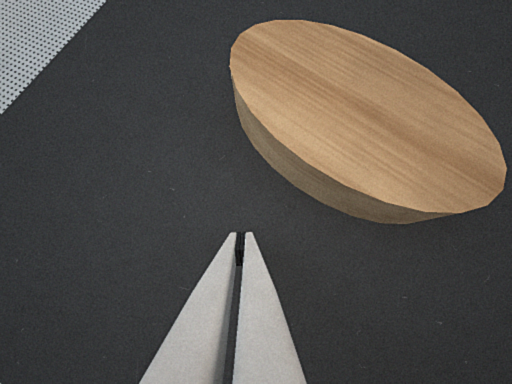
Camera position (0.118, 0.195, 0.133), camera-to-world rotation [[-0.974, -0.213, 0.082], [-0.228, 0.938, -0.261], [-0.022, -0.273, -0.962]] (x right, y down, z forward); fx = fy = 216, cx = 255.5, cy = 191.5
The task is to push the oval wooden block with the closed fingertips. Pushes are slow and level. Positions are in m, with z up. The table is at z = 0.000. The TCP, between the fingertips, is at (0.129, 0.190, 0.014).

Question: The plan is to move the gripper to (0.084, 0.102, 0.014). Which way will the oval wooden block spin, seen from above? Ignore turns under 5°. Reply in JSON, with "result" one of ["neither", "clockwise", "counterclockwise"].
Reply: {"result": "neither"}

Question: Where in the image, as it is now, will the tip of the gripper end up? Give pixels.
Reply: (346, 116)

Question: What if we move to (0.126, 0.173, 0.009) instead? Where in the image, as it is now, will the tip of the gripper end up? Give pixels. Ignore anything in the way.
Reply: (255, 210)

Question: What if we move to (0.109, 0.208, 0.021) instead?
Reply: (271, 284)

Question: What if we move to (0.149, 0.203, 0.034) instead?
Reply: (188, 255)

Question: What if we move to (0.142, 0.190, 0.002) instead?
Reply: (222, 235)
